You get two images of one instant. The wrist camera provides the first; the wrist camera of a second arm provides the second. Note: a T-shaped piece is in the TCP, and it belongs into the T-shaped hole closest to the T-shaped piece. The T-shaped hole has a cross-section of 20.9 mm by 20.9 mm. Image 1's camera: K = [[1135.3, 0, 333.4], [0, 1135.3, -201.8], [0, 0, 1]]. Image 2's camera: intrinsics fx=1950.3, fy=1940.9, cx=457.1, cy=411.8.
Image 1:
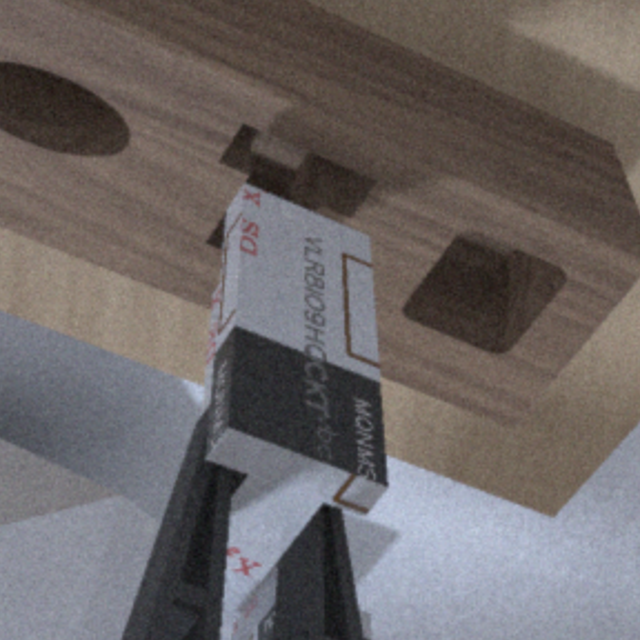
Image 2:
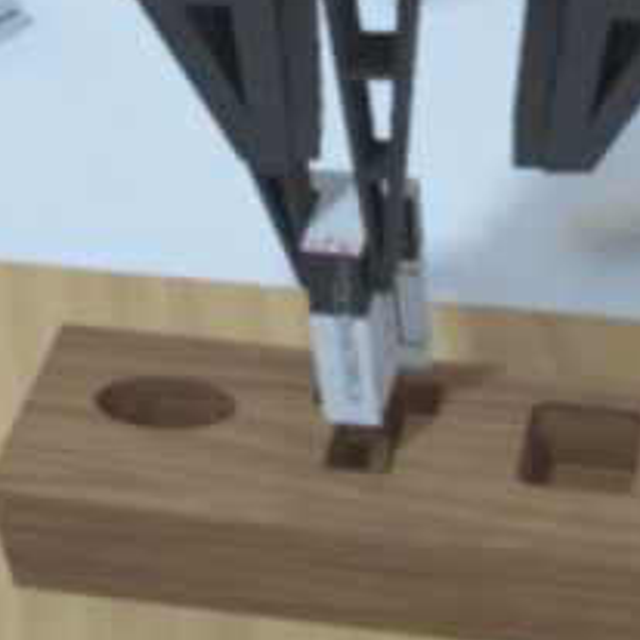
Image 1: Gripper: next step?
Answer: It's lined up and straight, so guide it straight in.
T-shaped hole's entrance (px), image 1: (274, 206)
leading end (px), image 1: (273, 258)
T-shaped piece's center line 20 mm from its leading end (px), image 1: (270, 389)
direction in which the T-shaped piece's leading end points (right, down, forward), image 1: [-0.03, -0.37, 0.93]
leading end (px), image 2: (365, 381)
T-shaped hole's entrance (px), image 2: (369, 424)
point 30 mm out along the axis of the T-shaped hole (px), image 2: (353, 286)
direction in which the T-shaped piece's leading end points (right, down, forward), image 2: [0.05, 0.70, 0.71]
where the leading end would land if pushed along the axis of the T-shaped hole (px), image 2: (370, 424)
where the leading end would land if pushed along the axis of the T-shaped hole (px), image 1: (275, 206)

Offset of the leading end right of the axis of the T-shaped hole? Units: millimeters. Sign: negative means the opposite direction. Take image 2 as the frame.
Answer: 0
